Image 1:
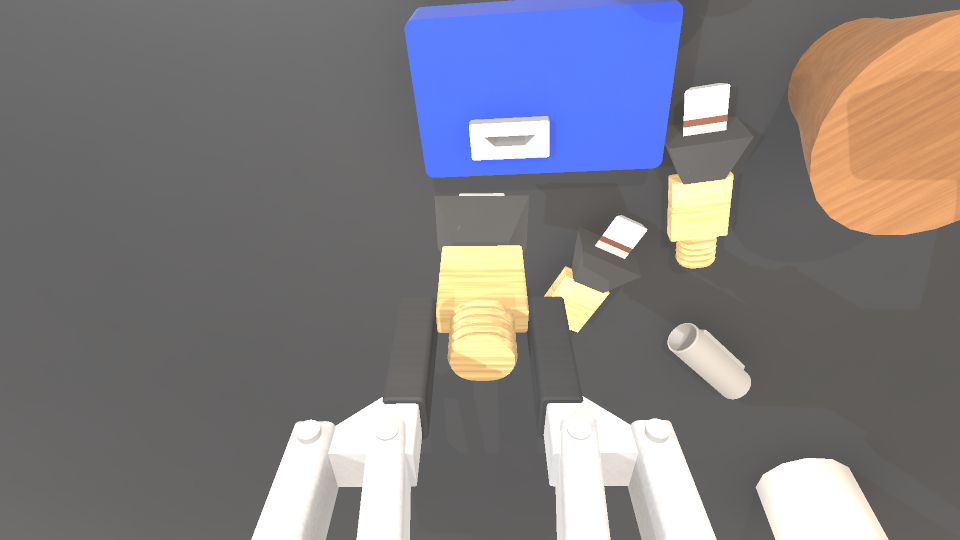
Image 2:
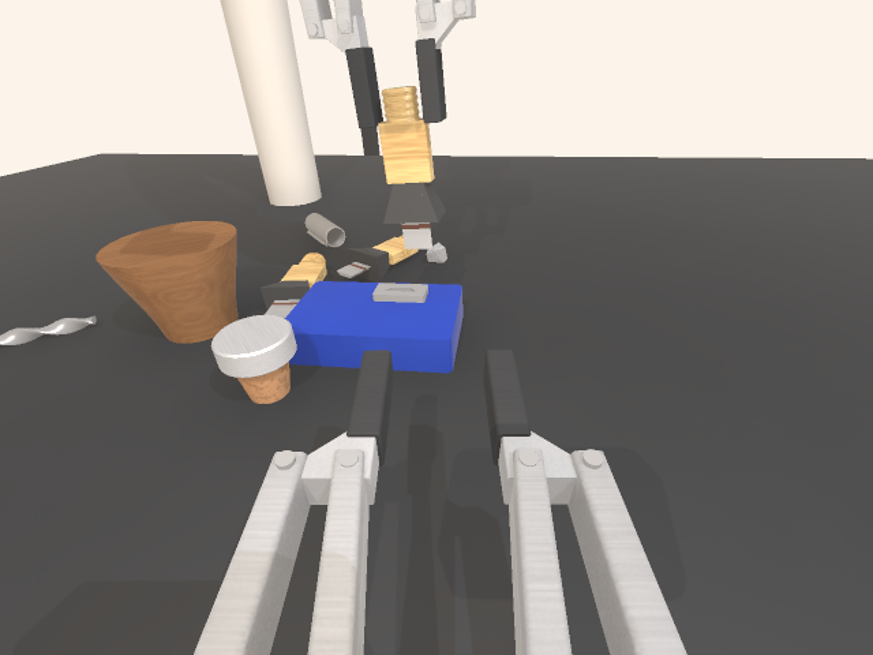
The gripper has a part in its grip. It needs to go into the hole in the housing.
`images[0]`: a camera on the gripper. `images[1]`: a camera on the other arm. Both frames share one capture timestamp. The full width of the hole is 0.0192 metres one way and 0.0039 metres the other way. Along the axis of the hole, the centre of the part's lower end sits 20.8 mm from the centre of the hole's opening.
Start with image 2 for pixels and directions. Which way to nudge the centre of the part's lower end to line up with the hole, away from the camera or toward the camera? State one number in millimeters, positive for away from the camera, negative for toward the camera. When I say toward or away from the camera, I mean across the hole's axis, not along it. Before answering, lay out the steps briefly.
Image 2: tip at (419, 248), hole at (400, 289)
Image 1: tip at (481, 196), hole at (509, 141)
Let g be the gap along the axis, d the offset away from image 2's camera, and s the offset to the right in image 2
s ≈ 12.8 mm
In image 2 it looks 22.5 mm out along the axis: 0.89 g + 0.45 d - 0.01 s = 22.5
In image 1 it looks 19.7 mm out along the axis: 0.4 g + 0.87 d + 0.27 s = 19.7
Solving: g = 20.8 mm, d = 9.1 mm
Answer: -9.1

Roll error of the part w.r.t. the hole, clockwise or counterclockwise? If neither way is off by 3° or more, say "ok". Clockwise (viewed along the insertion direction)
clockwise

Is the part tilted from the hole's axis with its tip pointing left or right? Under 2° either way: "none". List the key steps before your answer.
Tip at (419, 248)
50 mm back along its center line: (407, 156)
If it were straight, that would be at (412, 156)
The difference has a component of 5.2 px left
At about 1.95 px/mm, that's 5.2 / 1.95 = 2.7 mm
Its rear end leans asin(2.7 / 50) = 3° that way, so its tip points right
Answer: right

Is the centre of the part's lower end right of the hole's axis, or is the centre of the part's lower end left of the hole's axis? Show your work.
Tip at (419, 248), hole at (400, 289)
Gap along the axis ≈ 20.8 mm
Pushed straight in, it lands at (421, 280)
Its miss has a component of 21.8 px right
Scale that way ≈ 1.7 px/mm
Offset = 21.8 / 1.7 = 12.8 mm
Answer: right

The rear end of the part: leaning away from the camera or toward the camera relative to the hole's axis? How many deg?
away, 1°

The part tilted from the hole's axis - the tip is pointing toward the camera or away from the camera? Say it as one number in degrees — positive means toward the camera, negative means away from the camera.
1
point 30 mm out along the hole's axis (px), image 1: (508, 177)
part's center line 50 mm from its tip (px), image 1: (482, 282)
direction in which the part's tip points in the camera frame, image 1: [0.00, -0.60, 0.80]
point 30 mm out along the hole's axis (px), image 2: (395, 240)
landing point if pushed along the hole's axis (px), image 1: (484, 170)
